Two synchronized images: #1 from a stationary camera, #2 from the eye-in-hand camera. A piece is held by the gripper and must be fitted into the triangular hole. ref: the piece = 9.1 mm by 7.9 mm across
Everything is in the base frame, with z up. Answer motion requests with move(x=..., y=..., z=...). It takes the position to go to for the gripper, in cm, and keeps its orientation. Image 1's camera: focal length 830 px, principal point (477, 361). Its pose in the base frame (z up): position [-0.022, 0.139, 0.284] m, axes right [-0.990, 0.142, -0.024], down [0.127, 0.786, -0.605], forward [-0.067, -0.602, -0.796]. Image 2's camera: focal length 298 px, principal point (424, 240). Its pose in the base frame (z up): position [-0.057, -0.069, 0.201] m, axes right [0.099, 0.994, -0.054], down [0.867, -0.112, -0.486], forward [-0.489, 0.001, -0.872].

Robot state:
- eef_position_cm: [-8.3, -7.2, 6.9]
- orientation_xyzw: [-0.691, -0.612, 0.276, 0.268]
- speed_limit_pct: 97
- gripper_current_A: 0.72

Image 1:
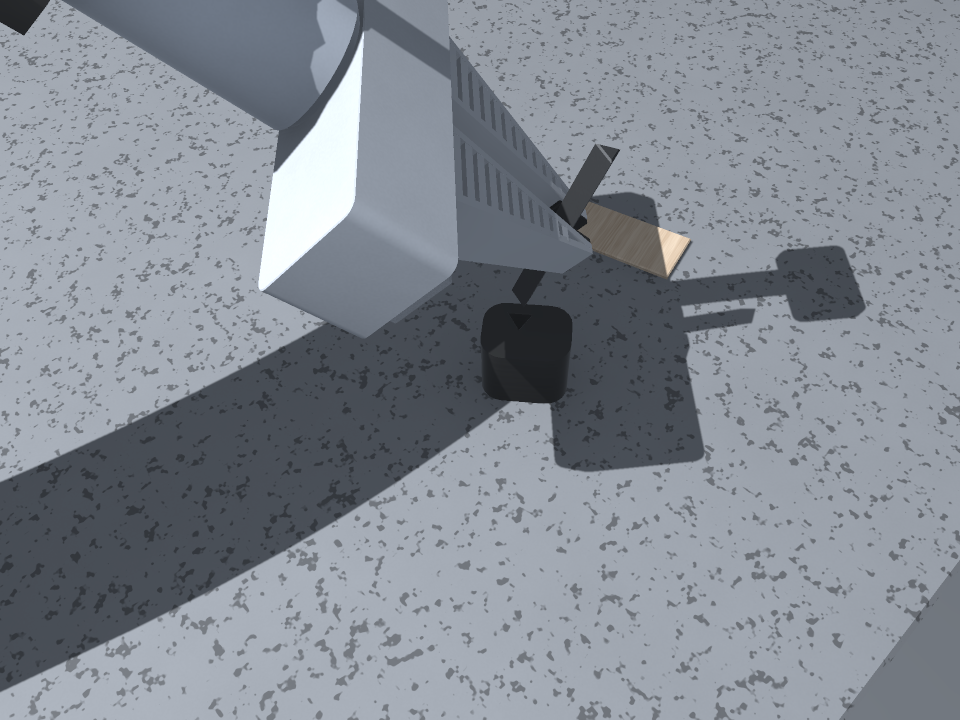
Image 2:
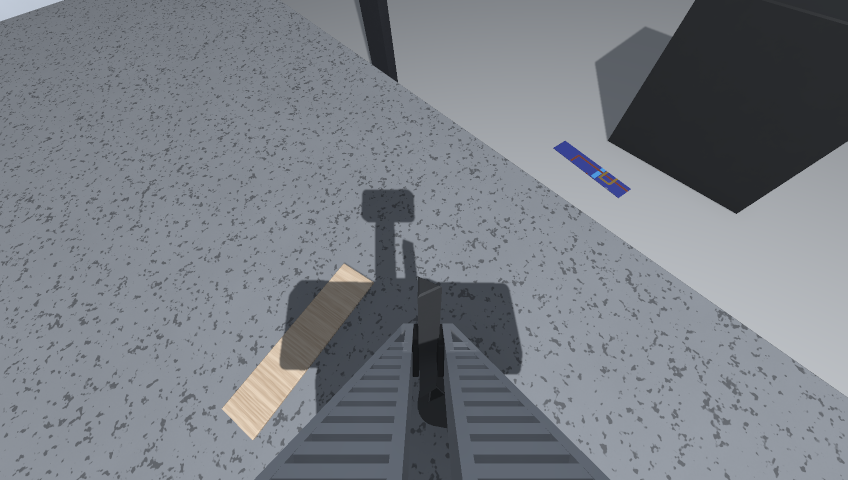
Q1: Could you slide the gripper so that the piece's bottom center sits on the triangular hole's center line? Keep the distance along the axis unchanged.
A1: move(x=-8.1, y=-6.8, z=6.9)
